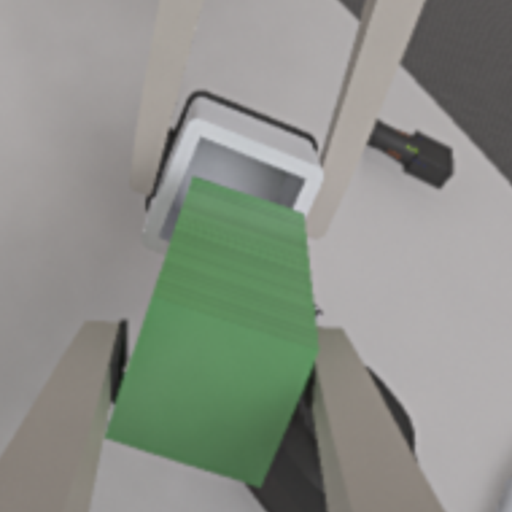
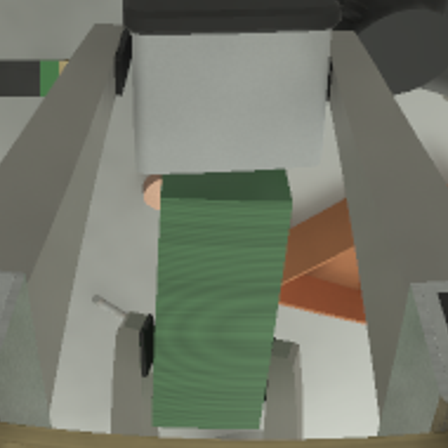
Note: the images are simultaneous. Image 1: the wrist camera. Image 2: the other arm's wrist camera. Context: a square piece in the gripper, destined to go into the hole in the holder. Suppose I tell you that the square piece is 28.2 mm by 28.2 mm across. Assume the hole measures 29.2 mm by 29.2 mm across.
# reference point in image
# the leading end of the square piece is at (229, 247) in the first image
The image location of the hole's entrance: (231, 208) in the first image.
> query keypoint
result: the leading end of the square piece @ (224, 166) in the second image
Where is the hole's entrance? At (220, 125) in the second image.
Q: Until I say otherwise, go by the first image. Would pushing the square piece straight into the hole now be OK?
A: Not yet. Swing the square piece's rear end 3° right, pivoting on its tip. Roll it 4° clockwise, as seen from its rear end. Move the square piece 0.7 mm right and 5.5 mm to the near side. Then push it straight in.
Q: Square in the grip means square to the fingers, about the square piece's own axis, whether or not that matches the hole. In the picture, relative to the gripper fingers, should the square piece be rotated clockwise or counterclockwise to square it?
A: It should be rotated counterclockwise.
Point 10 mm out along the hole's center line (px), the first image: (231, 220)
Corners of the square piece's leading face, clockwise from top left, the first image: (192, 175), (304, 213), (265, 315), (157, 279)
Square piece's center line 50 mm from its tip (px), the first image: (217, 330)
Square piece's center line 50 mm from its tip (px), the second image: (210, 323)
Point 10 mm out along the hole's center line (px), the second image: (219, 164)
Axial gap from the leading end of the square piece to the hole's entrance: 13.8 mm
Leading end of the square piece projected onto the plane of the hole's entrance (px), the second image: (225, 114)
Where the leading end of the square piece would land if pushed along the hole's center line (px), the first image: (229, 229)
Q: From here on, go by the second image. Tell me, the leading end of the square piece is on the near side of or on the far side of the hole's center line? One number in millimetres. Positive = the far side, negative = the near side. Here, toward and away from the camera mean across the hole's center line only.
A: +5.5
